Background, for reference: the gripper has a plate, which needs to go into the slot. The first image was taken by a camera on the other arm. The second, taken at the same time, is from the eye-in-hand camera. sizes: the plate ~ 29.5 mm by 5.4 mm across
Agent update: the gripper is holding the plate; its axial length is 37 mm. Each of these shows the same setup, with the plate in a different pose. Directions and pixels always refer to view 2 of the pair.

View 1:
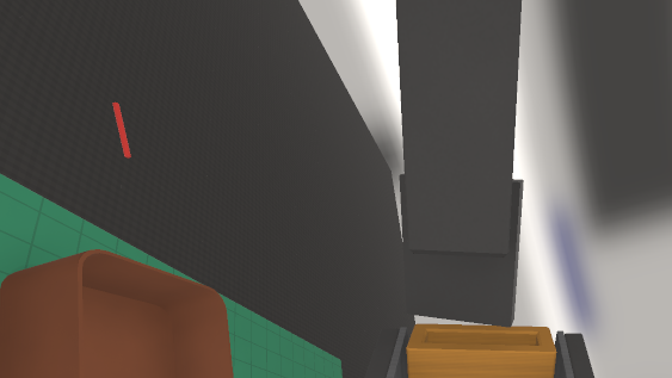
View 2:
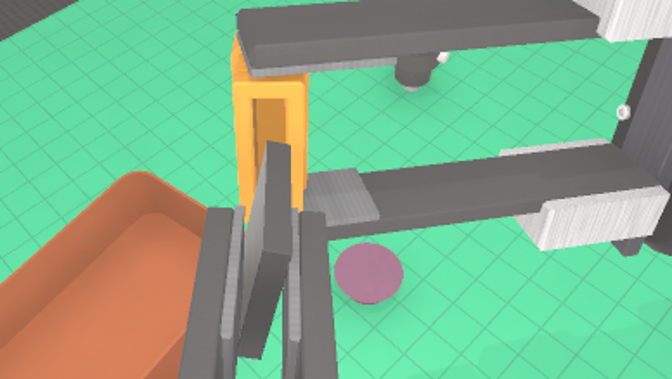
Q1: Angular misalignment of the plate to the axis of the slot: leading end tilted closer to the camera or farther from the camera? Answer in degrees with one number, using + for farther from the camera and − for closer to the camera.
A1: 0.4

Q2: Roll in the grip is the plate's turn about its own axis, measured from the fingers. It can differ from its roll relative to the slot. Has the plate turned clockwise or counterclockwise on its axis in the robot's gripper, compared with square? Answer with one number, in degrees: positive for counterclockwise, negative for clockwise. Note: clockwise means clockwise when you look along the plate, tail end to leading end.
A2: -9.1

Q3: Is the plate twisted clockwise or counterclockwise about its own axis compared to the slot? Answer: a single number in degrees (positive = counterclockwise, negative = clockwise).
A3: -12.7

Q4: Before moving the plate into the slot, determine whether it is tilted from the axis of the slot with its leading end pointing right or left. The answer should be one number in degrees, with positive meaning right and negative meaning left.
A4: -0.4

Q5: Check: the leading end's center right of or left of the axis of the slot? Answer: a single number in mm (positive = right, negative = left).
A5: -1
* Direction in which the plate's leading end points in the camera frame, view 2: [-0.01, -0.59, 0.81]

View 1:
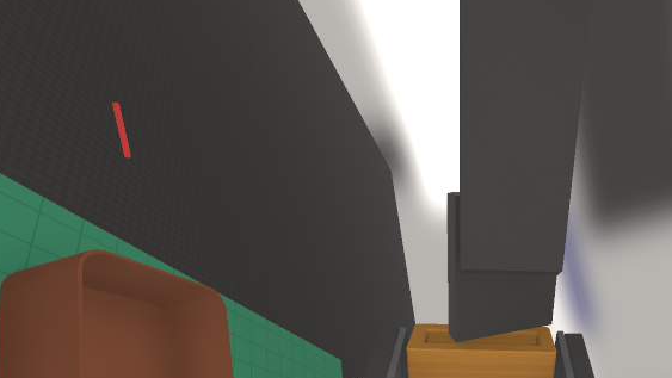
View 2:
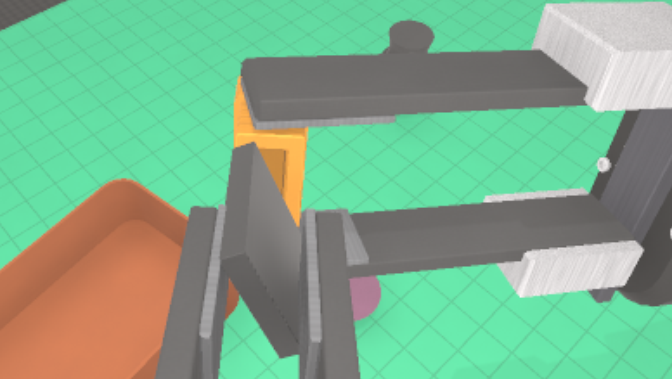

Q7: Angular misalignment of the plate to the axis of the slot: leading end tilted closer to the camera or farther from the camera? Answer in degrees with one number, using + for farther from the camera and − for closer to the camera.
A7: 0.0

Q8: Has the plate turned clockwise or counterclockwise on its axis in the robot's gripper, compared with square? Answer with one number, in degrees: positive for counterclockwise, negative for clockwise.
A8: 24.9

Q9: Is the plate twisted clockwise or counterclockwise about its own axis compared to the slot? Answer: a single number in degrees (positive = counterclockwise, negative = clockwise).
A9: 24.9

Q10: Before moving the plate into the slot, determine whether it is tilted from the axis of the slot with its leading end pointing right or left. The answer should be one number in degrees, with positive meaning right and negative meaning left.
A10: 0.0

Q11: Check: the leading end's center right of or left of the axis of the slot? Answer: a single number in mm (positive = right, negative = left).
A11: 0
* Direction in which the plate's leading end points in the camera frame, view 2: [0.00, -0.60, 0.80]

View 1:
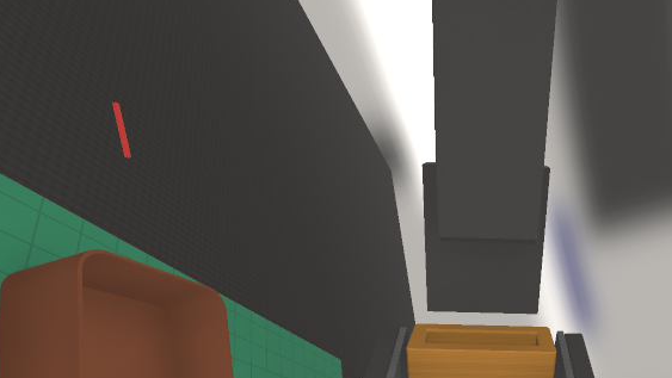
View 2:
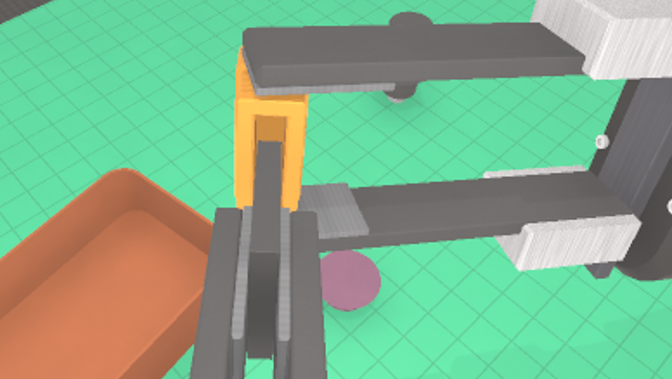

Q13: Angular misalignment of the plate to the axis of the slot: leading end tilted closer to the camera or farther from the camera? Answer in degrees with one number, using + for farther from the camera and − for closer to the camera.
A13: 0.0

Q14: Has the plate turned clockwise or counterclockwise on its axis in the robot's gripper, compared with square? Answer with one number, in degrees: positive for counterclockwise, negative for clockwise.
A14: 0.0

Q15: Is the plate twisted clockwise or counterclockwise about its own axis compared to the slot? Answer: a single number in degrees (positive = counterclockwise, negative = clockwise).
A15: 0.0

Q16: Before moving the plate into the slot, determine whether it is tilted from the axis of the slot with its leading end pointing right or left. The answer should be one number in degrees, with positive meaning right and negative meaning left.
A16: 0.0

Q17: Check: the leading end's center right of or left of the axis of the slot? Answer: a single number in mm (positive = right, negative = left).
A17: 0
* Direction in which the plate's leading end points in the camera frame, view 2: [0.00, -0.60, 0.80]
